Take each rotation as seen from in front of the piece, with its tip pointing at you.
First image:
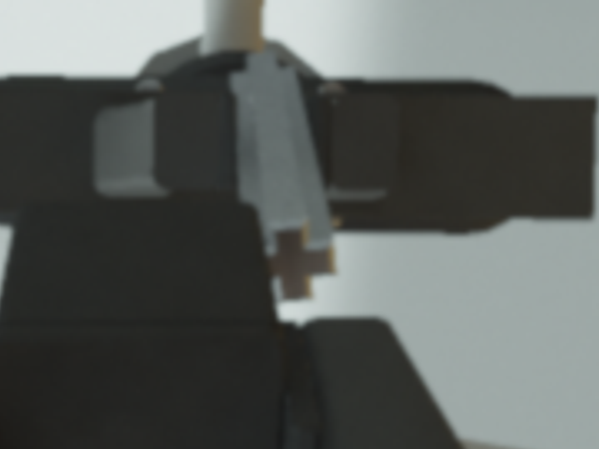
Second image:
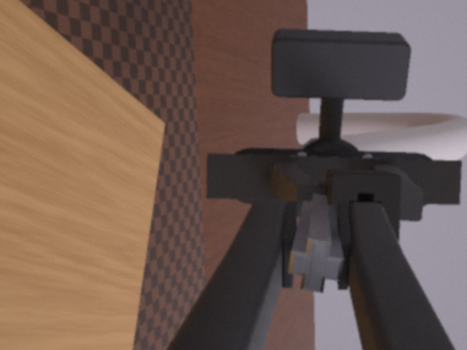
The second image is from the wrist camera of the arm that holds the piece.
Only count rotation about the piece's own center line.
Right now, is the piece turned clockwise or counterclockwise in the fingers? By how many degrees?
counterclockwise, 7°
